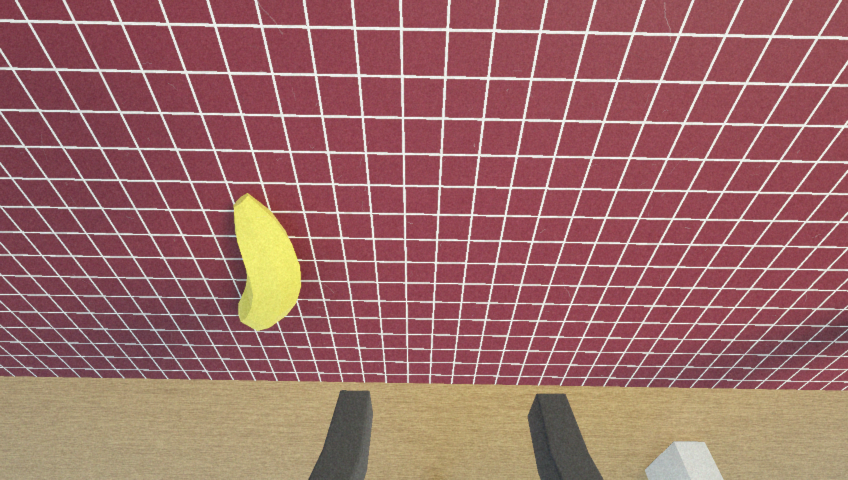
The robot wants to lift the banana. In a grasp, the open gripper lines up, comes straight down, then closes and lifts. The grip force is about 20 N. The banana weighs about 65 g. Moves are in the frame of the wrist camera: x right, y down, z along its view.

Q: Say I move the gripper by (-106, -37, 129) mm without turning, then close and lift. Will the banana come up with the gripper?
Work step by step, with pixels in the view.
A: Open fingertips: (233, 263) and (312, 264)
Their height above the table: 12 mm
Way in: clear.
The fingers overlap it by 18 mm from their tips.
Width at the pads: 35 mm
Once gripped, the pads press on it about 5° from head-on.
Weight: about 65 g
Center of mass: (266, 278), 14 mm horizontally from the middle of where it's gripped
The pads can hold that.
Answer: Yes.
